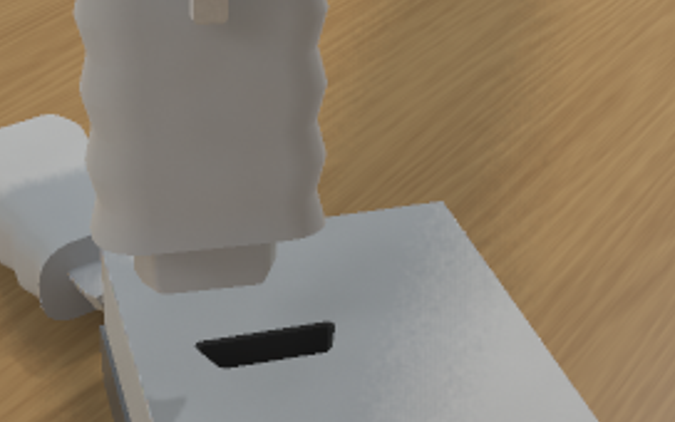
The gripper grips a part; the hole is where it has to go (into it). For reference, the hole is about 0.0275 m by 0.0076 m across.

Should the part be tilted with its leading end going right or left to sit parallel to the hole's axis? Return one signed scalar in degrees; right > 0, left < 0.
-3
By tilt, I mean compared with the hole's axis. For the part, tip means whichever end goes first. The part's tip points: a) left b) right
b
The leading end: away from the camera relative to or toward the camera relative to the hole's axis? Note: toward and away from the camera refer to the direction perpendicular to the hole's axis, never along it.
toward
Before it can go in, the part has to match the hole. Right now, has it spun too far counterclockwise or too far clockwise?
clockwise
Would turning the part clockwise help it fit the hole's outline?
No.
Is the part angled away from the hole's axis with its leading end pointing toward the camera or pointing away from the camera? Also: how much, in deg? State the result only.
toward, 12°
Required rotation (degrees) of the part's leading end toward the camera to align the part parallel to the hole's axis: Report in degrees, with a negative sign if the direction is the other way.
-12
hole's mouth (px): (270, 345)
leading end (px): (209, 281)
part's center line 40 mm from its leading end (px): (202, 73)
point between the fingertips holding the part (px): (194, 3)
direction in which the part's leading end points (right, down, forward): [0.03, 0.91, 0.42]
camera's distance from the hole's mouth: 23.9 cm
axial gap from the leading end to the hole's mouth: 17.9 mm
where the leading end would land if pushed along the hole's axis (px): (208, 354)
